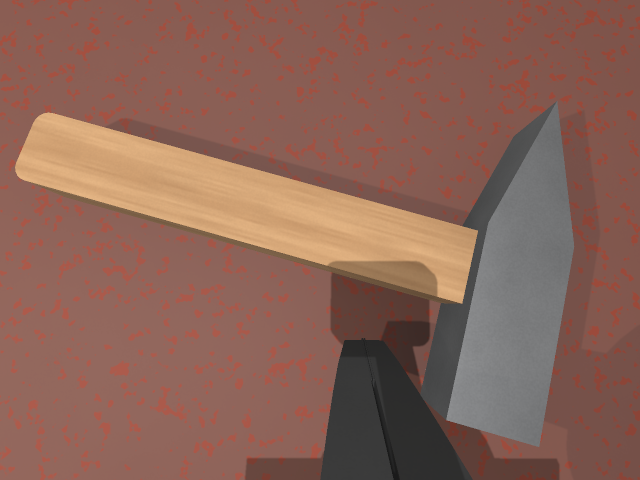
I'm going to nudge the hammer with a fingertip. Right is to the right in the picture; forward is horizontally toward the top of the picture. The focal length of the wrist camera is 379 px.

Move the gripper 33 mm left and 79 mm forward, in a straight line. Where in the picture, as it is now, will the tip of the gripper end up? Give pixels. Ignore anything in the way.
(278, 157)

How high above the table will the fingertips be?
17 mm

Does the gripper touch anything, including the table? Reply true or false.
true

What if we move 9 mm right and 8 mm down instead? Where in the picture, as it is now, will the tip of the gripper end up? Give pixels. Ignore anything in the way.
(381, 352)

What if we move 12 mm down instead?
(358, 351)
